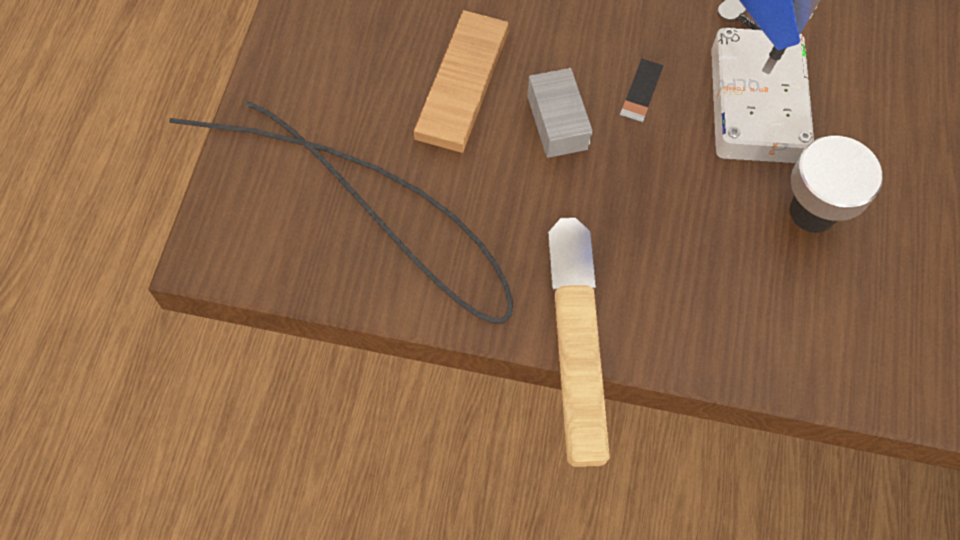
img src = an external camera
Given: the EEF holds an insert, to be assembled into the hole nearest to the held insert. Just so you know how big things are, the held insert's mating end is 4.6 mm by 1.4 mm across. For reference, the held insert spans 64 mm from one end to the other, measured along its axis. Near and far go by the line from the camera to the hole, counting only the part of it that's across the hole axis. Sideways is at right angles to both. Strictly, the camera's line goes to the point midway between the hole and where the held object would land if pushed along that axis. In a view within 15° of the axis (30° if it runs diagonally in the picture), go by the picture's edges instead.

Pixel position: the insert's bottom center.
(765, 72)
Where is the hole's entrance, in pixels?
(751, 107)
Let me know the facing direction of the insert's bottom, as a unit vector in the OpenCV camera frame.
[-0.13, 0.48, 0.87]
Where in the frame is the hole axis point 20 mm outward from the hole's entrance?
(761, 85)
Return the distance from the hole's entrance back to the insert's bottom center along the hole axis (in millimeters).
24 mm
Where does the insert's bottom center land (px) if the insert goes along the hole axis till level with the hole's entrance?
(752, 100)
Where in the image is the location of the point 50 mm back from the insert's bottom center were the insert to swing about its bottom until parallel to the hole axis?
(795, 7)
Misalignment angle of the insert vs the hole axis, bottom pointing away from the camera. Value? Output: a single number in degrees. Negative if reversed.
-6
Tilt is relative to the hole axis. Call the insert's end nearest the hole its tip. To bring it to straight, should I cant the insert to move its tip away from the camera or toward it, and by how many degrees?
Tip away from the camera, 6°
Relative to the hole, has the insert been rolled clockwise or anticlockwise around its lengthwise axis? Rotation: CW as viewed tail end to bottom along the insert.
clockwise
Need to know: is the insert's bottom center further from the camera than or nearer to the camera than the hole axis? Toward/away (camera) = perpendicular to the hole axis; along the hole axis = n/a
further
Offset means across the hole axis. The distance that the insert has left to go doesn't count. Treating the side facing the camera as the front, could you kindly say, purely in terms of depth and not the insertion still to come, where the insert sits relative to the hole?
Behind it
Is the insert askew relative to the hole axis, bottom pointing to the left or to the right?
left
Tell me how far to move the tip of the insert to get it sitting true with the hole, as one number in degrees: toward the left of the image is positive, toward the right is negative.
-4°
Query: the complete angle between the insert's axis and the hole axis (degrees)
7°
